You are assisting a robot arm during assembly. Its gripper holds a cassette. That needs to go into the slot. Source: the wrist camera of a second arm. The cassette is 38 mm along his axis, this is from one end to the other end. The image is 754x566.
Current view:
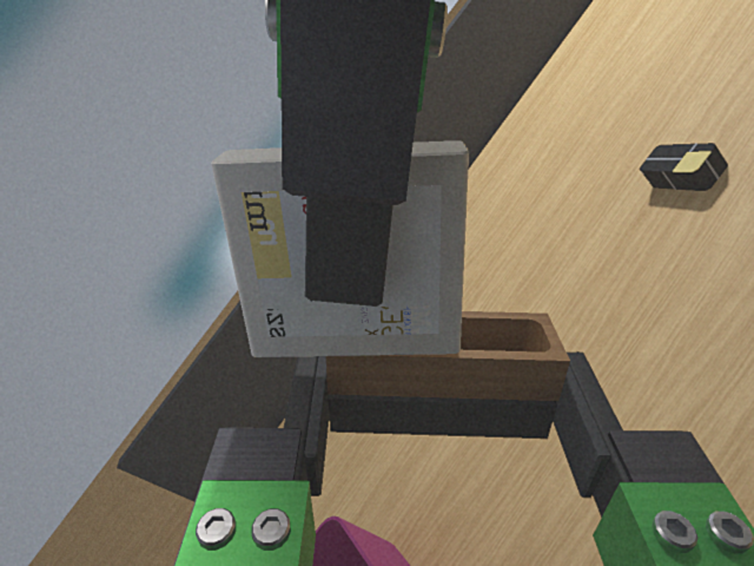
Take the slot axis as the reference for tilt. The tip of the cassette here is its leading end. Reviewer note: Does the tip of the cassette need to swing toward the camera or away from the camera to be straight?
The tip needs to swing 2.8° away from the camera.

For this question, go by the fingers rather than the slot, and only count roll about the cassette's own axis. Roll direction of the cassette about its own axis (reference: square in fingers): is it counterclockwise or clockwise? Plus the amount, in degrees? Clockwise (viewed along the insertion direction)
0.0 degrees

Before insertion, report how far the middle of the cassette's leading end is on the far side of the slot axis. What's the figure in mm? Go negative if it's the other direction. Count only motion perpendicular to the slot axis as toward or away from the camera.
-7.2

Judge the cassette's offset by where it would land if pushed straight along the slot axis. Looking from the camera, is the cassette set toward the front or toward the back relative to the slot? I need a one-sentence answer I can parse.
It is set toward the front.

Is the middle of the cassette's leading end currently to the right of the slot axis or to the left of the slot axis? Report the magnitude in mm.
17.9 mm left

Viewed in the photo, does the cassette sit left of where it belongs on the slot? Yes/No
Yes

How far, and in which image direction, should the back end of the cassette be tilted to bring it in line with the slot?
3.4° to the right

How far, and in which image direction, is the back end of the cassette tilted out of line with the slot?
3.4° to the left

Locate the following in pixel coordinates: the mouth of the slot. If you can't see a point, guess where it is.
(443, 332)

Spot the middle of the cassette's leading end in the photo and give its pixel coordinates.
(356, 343)

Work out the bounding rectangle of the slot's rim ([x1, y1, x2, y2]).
[339, 314, 554, 352]

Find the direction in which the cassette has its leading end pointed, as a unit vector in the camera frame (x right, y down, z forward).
[0.05, 0.88, 0.48]

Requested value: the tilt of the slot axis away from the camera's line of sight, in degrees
53.2

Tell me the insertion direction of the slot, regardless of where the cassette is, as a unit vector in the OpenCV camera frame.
[-0.01, 0.85, 0.52]

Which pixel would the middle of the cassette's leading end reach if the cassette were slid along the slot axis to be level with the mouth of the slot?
(356, 349)

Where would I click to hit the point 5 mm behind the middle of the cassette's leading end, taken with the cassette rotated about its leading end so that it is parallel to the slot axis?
(355, 323)
